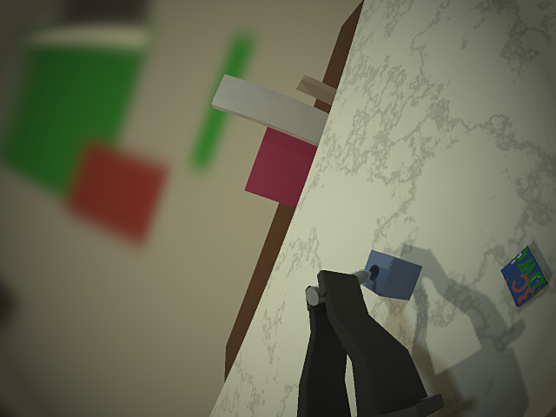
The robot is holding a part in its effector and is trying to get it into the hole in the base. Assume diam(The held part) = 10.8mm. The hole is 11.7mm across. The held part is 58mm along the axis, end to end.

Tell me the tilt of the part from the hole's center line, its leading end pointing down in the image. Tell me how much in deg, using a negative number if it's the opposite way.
-21.1
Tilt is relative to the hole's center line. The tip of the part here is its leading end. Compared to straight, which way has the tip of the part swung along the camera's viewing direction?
Away from the camera
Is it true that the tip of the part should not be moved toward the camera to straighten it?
No
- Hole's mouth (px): (373, 272)
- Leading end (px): (370, 273)
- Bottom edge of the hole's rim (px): (371, 279)
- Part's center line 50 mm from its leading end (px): (322, 292)
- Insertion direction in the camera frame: [0.93, 0.32, 0.17]
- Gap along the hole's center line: 2.1 mm
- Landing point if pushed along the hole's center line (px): (372, 273)
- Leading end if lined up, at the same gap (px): (371, 271)
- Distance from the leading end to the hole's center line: 1.6 mm
